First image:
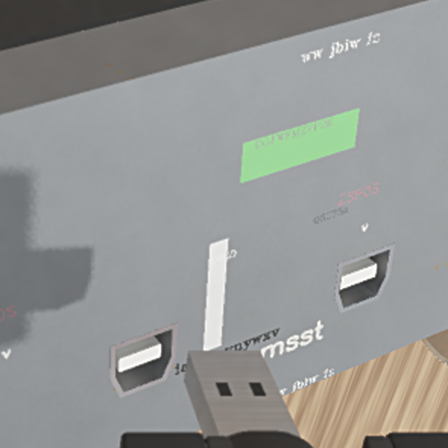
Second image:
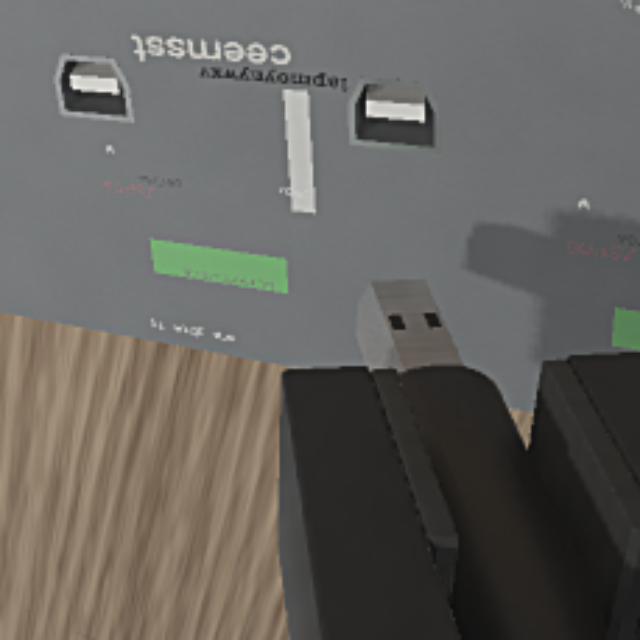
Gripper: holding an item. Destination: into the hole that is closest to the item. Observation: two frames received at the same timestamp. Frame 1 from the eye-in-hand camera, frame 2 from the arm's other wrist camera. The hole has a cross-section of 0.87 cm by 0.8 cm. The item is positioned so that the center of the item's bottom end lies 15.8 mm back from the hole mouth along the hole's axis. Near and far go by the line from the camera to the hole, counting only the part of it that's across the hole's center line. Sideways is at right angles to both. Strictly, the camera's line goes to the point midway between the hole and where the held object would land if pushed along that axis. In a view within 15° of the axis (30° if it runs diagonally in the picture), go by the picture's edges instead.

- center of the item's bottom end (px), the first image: (219, 374)
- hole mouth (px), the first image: (143, 362)
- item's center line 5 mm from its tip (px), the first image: (233, 410)
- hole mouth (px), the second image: (394, 114)
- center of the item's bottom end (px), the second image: (394, 304)
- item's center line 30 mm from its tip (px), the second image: (513, 602)
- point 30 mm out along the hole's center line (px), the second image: (371, 315)
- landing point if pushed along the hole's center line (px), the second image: (403, 204)
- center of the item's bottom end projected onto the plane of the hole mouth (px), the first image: (139, 287)

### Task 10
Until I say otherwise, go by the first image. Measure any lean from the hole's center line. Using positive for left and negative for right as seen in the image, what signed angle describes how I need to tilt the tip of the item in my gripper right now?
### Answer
17.2°

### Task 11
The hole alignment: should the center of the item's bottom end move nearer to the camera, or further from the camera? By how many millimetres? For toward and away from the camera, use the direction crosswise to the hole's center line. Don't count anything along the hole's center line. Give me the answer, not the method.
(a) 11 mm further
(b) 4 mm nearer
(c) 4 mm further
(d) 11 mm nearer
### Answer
a

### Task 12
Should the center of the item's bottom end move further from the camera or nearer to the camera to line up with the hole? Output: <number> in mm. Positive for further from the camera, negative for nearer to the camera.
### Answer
11

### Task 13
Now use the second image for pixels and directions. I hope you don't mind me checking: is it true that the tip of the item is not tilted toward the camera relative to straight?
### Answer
Yes

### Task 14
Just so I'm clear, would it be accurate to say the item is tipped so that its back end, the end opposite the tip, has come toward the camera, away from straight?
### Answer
Yes

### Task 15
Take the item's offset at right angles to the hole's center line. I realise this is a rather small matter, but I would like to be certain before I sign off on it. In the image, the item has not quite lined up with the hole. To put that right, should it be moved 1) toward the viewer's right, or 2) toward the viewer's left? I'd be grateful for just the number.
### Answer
2

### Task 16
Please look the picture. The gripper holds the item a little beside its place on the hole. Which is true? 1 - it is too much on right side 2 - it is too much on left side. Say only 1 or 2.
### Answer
1
